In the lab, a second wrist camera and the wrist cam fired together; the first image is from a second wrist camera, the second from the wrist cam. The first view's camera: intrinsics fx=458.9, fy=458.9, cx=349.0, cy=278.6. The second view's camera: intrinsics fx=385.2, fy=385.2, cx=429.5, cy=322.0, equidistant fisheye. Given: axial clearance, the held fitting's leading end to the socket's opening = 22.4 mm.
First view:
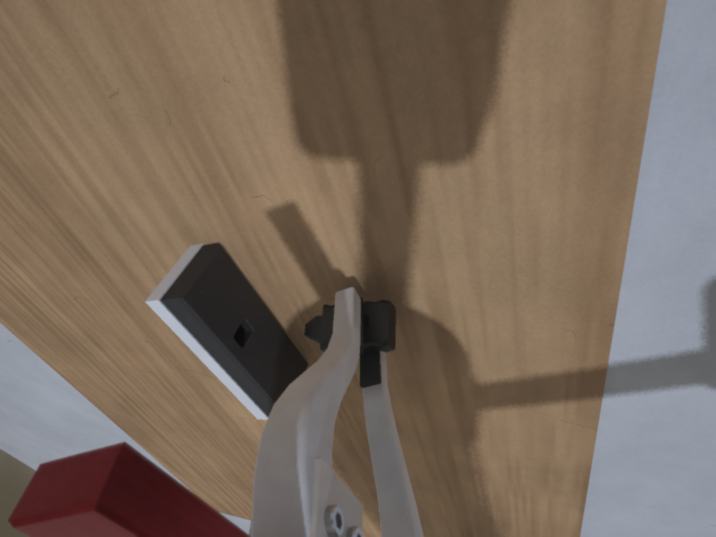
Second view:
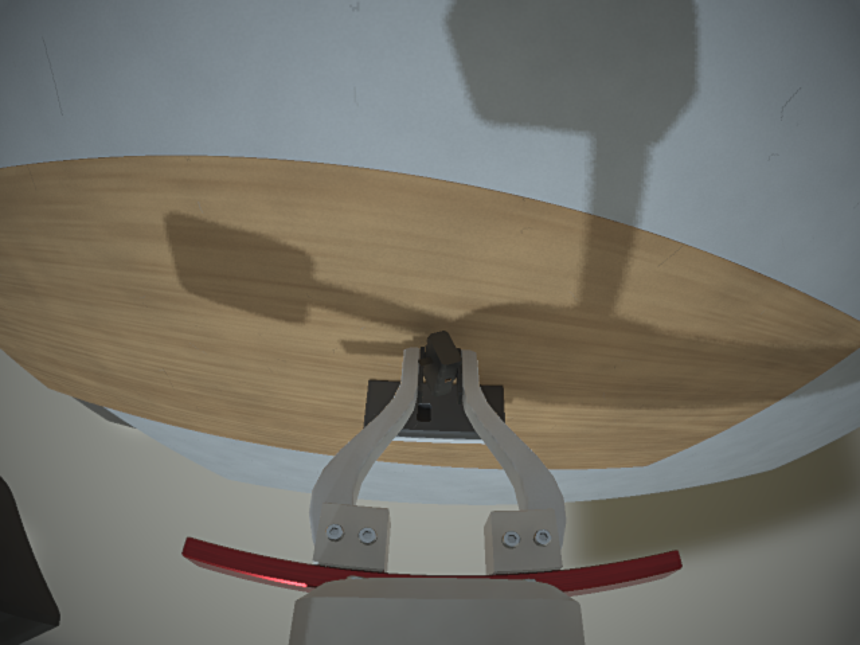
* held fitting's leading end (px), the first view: (306, 330)
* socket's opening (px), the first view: (243, 333)
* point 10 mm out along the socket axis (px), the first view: (267, 332)
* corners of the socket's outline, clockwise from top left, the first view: (244, 318), (254, 329), (243, 349), (233, 337)
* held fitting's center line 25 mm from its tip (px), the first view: (383, 325)
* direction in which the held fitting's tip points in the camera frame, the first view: [-0.93, 0.10, 0.36]
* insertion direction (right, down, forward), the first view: [-0.87, 0.10, 0.49]
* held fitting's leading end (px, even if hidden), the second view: (433, 387)
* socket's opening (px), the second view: (424, 412)
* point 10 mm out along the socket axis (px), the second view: (424, 404)
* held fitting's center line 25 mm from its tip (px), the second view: (443, 351)
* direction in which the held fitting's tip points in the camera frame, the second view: [-0.14, 0.63, 0.77]
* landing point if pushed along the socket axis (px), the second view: (431, 407)
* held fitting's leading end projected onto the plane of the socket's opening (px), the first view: (252, 333)

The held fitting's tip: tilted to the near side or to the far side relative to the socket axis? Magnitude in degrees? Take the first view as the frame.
near side, 8.4 degrees

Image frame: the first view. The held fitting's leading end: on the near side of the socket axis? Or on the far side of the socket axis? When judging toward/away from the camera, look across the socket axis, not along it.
far side

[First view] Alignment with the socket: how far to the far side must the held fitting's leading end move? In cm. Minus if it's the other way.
-0.39

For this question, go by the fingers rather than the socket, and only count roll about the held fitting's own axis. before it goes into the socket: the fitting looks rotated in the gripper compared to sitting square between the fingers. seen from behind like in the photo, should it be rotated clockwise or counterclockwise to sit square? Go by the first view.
clockwise

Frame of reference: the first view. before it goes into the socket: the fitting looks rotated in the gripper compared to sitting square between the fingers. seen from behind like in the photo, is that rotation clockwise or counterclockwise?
counterclockwise

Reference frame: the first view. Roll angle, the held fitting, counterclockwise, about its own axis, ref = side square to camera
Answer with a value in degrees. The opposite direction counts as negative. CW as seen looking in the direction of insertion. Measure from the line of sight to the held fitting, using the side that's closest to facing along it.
-18.7

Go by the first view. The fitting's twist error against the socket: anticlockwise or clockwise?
The twist error is anticlockwise.

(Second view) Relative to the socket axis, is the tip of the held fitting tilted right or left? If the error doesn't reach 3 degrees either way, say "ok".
left

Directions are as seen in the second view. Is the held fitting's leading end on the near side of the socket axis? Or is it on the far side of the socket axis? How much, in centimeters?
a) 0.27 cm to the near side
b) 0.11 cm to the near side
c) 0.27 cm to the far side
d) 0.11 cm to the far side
c
